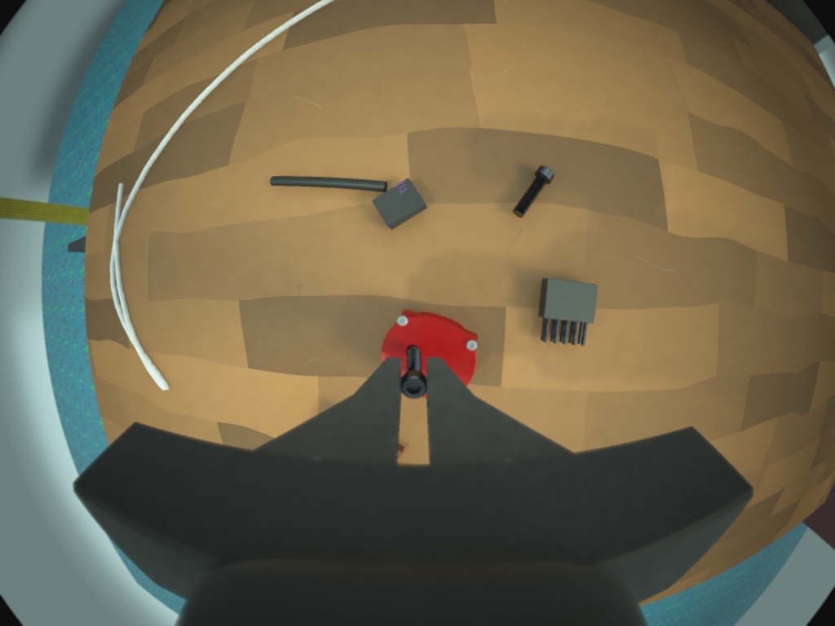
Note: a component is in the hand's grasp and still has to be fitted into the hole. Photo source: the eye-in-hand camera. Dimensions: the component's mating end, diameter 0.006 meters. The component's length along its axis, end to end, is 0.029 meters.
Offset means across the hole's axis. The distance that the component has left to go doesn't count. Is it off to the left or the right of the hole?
right
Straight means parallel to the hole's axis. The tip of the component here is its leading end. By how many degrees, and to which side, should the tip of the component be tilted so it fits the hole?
7.5° to the right
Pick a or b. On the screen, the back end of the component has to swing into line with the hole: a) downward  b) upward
b
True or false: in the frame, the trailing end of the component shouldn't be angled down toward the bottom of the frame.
True
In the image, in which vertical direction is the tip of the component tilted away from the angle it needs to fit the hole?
Up
